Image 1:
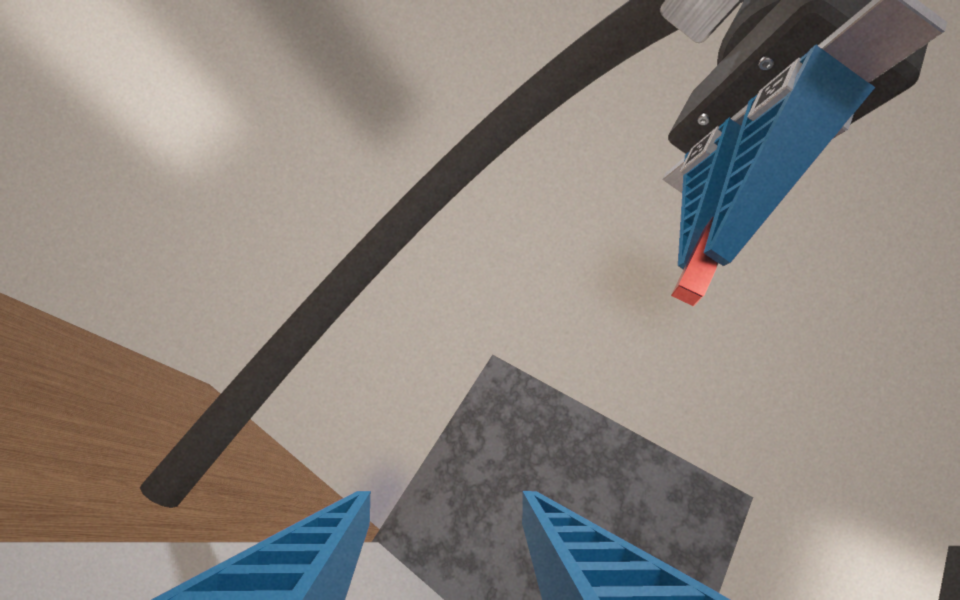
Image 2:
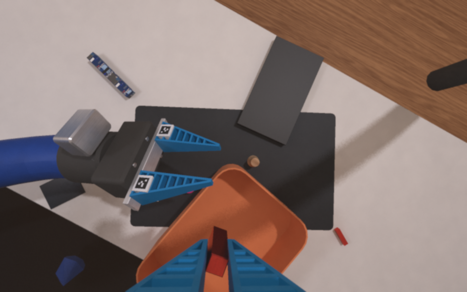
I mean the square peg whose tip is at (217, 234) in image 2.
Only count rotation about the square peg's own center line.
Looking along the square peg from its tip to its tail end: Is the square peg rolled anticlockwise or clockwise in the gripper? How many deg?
19° anticlockwise

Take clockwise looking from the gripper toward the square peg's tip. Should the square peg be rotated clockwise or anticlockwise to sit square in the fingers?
anticlockwise
